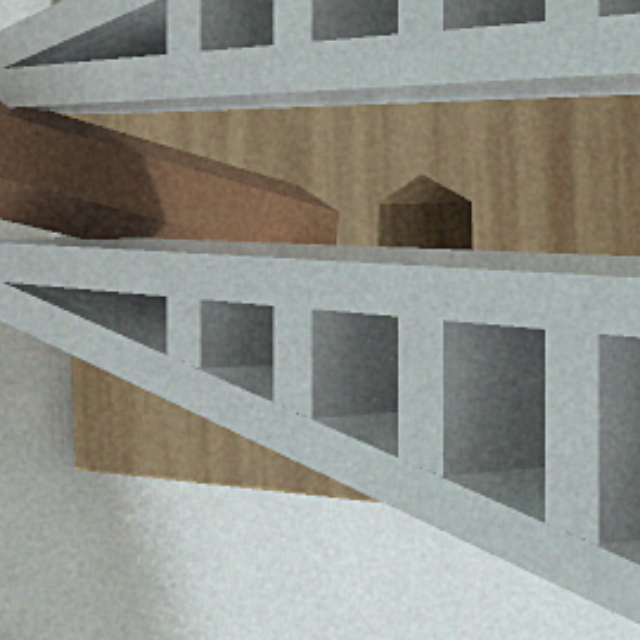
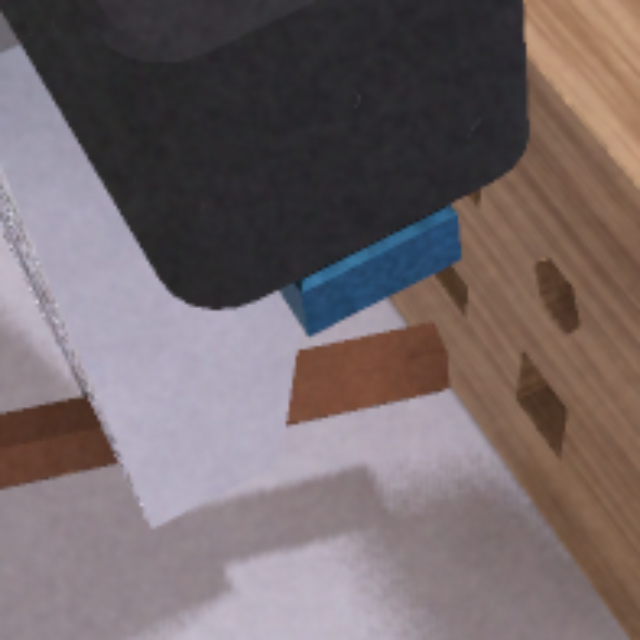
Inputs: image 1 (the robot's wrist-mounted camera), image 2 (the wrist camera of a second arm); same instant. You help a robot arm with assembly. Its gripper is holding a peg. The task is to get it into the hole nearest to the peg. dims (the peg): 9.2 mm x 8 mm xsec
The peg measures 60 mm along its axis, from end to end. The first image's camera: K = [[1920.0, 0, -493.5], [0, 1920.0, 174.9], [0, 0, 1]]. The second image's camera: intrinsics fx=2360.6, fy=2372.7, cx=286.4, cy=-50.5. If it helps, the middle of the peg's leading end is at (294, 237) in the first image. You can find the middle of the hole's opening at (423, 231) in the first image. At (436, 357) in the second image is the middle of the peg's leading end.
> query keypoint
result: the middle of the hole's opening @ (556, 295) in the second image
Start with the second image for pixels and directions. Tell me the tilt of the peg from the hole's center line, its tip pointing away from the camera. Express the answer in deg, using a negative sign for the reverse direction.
-3
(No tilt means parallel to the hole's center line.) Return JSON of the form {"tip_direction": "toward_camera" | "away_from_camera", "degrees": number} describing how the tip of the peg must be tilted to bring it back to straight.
{"tip_direction": "away_from_camera", "degrees": 3}
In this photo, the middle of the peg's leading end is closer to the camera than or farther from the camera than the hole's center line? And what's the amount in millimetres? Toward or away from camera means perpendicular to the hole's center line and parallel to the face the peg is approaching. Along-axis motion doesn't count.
1.5 mm farther
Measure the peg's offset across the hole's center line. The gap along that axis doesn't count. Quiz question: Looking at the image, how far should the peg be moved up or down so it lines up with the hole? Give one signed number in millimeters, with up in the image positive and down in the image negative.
+1.1 mm
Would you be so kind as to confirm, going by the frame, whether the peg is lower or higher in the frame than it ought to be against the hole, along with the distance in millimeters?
Lower, 1.1 mm
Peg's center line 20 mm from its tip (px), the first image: (159, 200)
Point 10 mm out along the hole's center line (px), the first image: (360, 234)
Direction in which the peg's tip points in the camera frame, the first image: [0.79, 0.17, 0.59]
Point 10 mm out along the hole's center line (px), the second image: (486, 325)
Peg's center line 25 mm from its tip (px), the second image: (237, 400)
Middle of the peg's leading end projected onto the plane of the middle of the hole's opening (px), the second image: (555, 306)
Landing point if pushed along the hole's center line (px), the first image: (404, 233)
